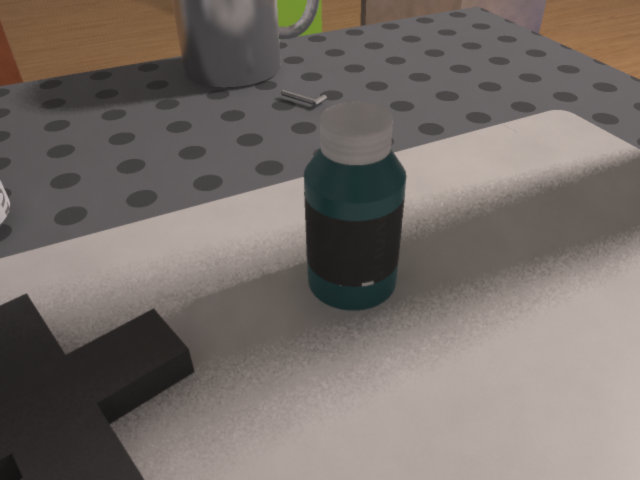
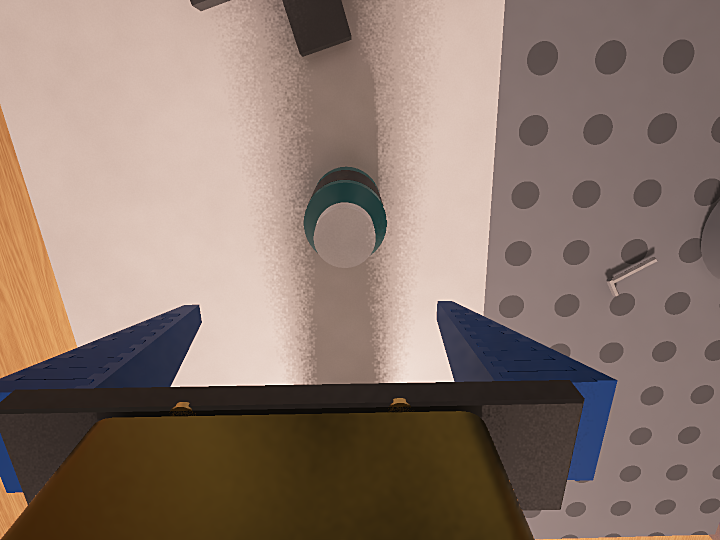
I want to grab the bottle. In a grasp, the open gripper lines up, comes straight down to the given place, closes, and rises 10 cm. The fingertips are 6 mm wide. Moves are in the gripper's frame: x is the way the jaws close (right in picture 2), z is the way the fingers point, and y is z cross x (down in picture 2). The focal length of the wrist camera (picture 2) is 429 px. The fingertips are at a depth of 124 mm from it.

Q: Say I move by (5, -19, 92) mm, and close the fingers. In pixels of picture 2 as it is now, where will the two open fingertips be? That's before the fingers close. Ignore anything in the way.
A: (269, 189) and (413, 188)

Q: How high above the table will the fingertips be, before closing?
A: 67 mm

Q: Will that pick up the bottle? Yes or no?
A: No

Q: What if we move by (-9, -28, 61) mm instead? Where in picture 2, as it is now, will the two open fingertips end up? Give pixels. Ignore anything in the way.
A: (217, 179) and (388, 178)

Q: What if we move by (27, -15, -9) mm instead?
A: (287, 275) and (550, 272)

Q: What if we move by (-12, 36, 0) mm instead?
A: (178, 417) and (392, 413)

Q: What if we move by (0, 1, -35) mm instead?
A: (146, 394) and (467, 388)
